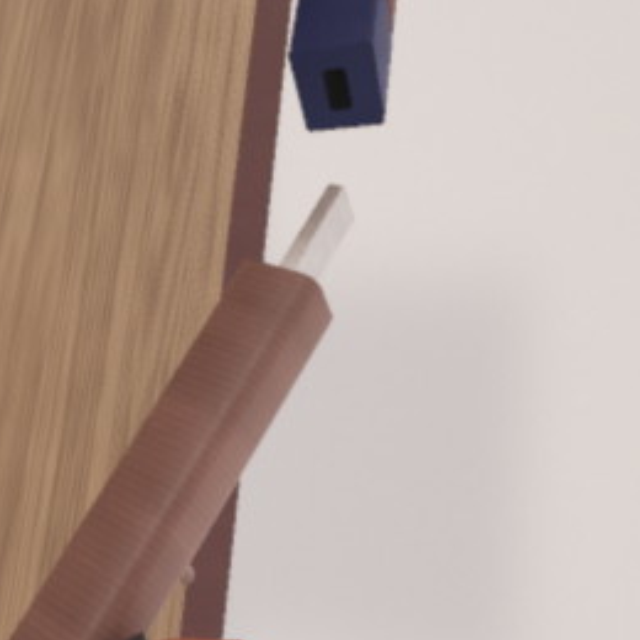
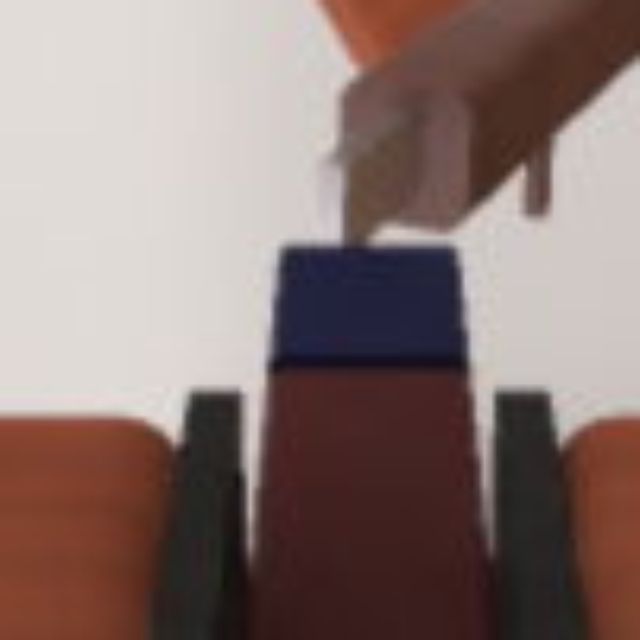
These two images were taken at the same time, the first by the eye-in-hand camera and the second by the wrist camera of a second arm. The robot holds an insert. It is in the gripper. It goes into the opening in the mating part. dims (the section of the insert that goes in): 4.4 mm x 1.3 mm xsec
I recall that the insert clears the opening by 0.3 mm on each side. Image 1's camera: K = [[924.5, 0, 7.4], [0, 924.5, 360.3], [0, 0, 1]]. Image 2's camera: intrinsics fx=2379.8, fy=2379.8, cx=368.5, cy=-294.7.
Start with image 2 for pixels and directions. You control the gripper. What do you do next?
Swing the insert's tail end 22° left, pivoting on its tip. Roll it 3° clockwise, as seen from its tail end. Move the insert 1.7 mm right and 1.0 mm away from the camera. Then push it straight in.
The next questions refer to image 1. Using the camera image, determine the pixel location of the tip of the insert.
(342, 201)
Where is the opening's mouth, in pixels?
(337, 89)
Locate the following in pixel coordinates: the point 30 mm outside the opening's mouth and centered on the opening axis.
(297, 398)
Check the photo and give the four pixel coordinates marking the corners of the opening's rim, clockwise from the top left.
(321, 70), (345, 67), (353, 108), (330, 111)
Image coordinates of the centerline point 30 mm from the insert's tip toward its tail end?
(145, 526)
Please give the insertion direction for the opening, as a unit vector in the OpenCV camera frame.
[0.25, -0.87, 0.43]
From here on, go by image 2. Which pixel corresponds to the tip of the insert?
(329, 214)
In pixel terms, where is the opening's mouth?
(368, 369)
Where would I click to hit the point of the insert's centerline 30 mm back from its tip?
(543, 42)
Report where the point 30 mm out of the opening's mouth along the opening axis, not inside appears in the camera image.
(368, 111)
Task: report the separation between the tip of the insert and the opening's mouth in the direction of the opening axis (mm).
13.1 mm
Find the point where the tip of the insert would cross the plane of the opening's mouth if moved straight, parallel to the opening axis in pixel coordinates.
(323, 342)
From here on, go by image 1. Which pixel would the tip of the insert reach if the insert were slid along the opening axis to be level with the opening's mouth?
(356, 78)
